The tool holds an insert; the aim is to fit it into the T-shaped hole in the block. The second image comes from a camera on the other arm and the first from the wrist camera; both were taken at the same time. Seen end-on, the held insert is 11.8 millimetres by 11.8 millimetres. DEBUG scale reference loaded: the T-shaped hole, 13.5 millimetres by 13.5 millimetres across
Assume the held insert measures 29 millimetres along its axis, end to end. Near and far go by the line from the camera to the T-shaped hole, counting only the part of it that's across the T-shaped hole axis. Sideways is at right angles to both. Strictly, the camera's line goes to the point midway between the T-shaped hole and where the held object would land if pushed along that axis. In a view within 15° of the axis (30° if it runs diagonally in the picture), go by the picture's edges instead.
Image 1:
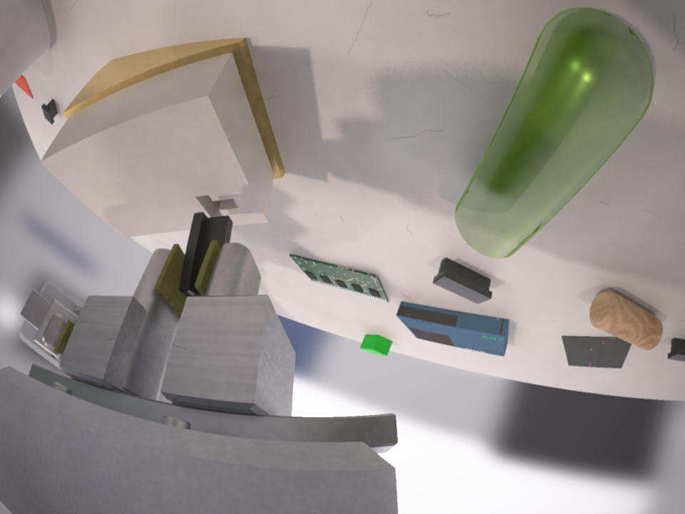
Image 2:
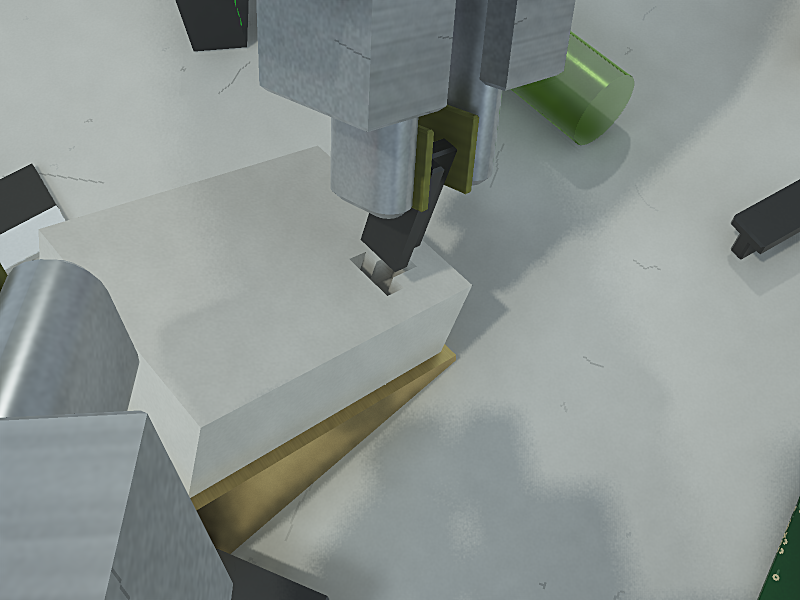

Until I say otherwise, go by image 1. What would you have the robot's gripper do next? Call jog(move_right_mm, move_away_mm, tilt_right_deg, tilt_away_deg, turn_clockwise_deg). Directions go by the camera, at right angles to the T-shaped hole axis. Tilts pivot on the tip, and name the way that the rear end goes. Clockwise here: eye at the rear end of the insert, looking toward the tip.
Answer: jog(0.0, 0.0, 0, 0, 0)
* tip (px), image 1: [216, 218]
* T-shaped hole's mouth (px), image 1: [219, 205]
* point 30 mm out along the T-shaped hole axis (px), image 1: [205, 284]
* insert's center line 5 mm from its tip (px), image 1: [213, 231]
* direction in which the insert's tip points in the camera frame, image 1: [-0.04, -0.91, 0.42]
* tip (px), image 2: [395, 249]
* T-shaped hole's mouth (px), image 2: [388, 267]
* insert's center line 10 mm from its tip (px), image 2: [407, 216]
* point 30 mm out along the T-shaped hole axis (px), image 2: [426, 165]
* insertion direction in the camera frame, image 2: [-0.27, 0.69, 0.68]
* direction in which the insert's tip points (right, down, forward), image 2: [-0.27, 0.69, 0.67]
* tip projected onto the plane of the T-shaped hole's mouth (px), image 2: [388, 267]
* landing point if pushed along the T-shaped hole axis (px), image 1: [219, 205]

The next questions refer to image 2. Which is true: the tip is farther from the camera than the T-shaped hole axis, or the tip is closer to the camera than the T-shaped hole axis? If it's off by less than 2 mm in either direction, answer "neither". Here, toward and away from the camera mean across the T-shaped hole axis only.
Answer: neither
